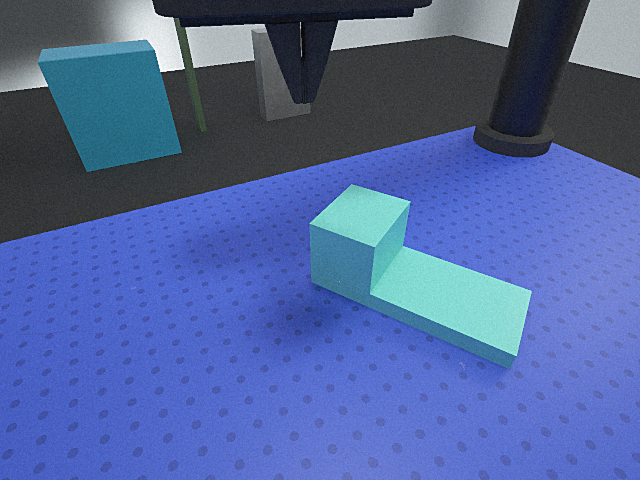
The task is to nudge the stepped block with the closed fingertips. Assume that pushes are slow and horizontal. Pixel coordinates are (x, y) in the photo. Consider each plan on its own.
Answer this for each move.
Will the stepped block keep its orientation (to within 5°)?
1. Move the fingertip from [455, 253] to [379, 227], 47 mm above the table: Yes
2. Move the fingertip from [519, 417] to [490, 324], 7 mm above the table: No
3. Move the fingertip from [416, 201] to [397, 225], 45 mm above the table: Yes
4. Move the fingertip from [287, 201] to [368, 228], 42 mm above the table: Yes
